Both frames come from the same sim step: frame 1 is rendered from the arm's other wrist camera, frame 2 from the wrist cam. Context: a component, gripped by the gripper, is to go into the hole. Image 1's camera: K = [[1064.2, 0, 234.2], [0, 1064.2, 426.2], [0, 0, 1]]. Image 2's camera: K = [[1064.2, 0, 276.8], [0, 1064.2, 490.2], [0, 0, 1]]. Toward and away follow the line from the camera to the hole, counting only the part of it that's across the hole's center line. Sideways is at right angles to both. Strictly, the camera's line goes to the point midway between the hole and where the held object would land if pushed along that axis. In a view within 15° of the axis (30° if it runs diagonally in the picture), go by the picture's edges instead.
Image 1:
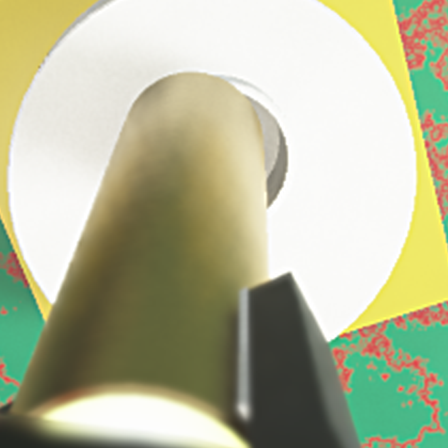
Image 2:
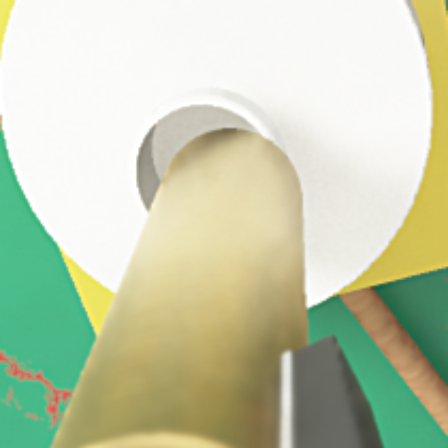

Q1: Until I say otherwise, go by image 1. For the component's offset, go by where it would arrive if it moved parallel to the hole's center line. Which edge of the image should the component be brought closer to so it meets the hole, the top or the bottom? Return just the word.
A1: bottom
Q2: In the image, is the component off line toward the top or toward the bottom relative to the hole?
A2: Toward the top
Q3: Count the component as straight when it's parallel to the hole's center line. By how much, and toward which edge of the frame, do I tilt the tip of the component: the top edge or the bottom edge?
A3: 3° toward the bottom edge
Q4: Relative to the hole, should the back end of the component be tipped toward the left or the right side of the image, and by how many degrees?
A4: Toward the right side, 5 degrees
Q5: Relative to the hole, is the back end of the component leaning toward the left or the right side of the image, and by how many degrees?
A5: Toward the left side, 5 degrees
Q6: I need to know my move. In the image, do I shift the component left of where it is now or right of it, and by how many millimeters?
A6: Right of it, 5.4 mm
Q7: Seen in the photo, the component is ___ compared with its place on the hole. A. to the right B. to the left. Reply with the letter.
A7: B
